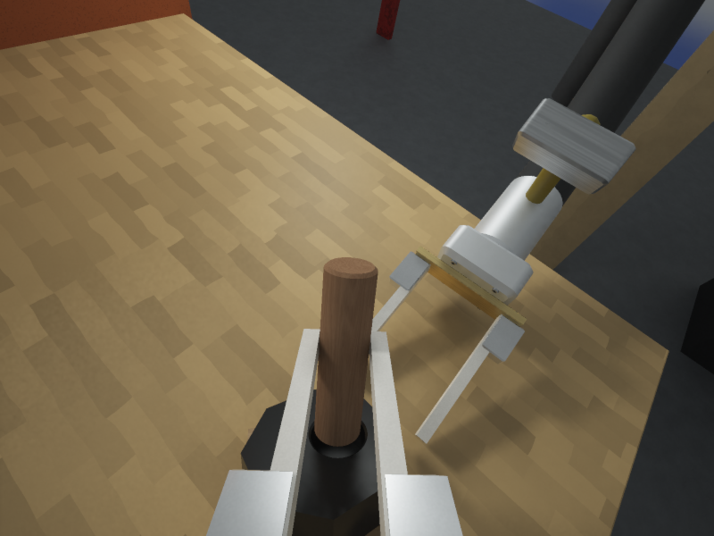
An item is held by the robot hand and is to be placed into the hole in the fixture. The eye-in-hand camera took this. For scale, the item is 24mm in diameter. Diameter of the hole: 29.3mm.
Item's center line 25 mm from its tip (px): (340, 390)
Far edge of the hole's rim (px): (338, 412)

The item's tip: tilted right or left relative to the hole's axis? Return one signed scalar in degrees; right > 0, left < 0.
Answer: -2.5
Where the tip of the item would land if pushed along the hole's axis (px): (336, 437)

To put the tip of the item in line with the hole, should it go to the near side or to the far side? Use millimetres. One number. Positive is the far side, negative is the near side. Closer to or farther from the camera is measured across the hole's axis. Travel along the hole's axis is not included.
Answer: 3

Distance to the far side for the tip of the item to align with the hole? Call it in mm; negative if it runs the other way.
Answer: 3

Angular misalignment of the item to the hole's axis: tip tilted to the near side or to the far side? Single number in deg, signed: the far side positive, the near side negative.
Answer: -0.8

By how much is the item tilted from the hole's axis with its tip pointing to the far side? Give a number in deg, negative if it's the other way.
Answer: -0.8
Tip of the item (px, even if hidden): (337, 429)
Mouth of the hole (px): (338, 432)
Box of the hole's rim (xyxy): [310, 412, 365, 456]
